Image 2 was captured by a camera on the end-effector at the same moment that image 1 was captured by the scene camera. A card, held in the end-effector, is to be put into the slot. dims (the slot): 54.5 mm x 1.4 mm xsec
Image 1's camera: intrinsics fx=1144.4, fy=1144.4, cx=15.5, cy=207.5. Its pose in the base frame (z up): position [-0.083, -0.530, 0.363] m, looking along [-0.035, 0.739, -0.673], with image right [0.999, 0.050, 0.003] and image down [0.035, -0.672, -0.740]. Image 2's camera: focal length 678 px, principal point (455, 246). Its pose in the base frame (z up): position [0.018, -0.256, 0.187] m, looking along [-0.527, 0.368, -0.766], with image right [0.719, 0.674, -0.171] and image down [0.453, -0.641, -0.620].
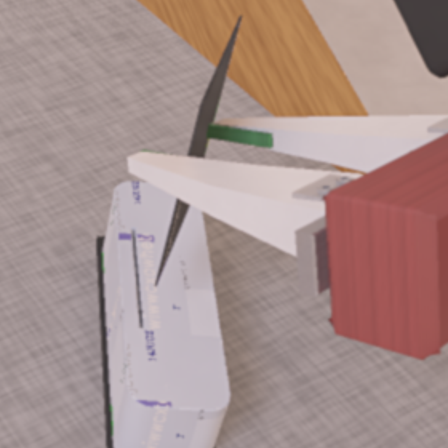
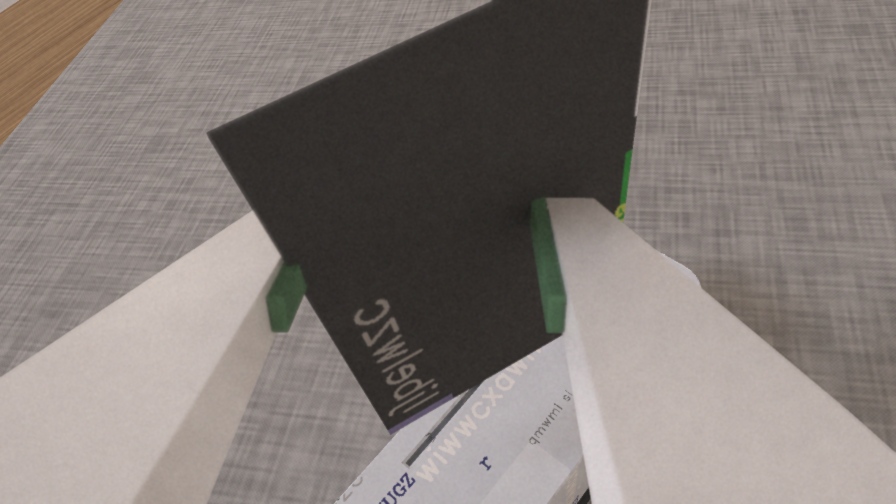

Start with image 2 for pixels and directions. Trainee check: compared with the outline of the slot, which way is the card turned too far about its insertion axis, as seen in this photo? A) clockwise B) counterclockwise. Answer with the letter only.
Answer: A
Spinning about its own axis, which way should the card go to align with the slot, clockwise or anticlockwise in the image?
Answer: It should go anticlockwise.
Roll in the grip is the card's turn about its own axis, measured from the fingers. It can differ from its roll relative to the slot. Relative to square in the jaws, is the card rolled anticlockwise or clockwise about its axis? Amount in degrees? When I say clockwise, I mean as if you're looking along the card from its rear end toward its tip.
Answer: anticlockwise, 30°
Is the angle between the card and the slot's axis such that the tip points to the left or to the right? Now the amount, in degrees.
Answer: right, 1°
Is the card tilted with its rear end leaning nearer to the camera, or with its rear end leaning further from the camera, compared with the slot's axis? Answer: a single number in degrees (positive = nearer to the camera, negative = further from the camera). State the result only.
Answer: 1
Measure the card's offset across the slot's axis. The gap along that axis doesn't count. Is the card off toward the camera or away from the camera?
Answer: toward the camera
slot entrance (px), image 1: (137, 275)
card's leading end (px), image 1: (175, 239)
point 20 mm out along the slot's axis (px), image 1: (145, 239)
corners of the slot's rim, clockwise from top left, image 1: (131, 229), (135, 230), (143, 325), (140, 325)
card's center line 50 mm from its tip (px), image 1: (201, 139)
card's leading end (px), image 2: (504, 366)
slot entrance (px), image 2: (482, 377)
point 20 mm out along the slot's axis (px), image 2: (475, 338)
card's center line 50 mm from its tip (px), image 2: (481, 225)
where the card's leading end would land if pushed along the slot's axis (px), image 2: (509, 410)
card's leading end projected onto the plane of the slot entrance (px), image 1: (164, 282)
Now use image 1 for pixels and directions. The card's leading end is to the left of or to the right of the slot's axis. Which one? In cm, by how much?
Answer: right, 1.09 cm
